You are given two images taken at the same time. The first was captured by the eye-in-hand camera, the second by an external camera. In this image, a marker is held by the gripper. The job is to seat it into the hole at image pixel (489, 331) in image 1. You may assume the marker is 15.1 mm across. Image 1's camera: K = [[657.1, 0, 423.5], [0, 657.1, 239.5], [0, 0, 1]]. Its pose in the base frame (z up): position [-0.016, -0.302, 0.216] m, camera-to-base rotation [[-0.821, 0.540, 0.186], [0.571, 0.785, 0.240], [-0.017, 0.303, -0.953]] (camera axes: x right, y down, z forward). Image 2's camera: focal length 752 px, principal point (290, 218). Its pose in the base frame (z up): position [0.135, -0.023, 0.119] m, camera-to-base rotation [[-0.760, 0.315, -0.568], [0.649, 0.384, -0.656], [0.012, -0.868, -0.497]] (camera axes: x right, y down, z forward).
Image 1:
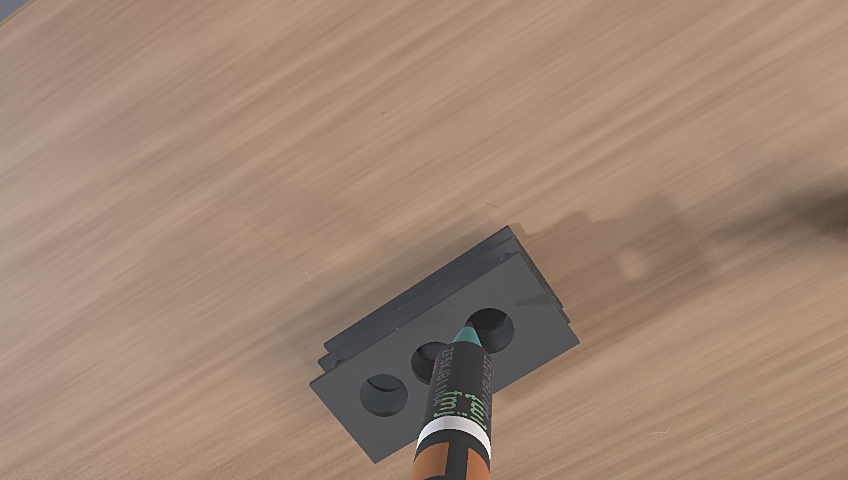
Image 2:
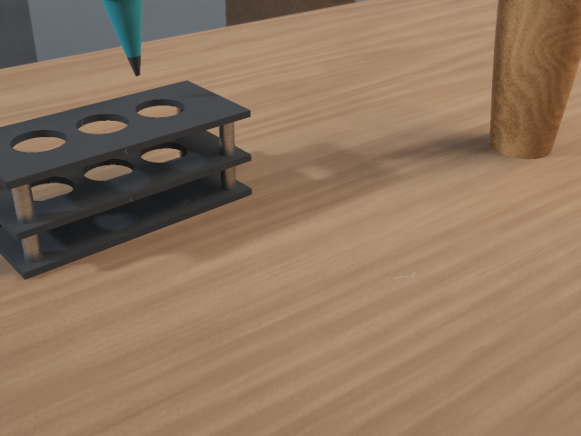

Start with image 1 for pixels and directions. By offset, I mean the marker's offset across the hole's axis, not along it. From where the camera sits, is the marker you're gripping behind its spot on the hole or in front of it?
In front

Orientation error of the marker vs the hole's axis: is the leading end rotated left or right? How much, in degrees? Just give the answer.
5.7° right

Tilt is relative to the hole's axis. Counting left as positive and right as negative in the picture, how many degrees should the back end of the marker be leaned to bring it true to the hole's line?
-5.7°
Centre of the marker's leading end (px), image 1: (469, 323)
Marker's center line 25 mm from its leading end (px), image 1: (464, 364)
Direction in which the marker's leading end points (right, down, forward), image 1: [0.12, -0.30, 0.95]
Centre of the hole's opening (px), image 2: (160, 108)
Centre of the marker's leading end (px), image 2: (137, 75)
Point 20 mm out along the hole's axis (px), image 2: (155, 45)
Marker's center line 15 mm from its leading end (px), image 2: (128, 28)
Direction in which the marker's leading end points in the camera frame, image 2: [0.09, 0.86, 0.51]
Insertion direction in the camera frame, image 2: [-0.01, 0.87, 0.50]
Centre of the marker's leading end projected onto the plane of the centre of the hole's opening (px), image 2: (140, 101)
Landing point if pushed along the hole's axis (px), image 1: (467, 311)

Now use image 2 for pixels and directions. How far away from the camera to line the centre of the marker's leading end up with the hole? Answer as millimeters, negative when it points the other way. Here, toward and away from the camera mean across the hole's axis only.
-7.0

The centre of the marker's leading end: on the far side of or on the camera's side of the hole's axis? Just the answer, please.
Far side
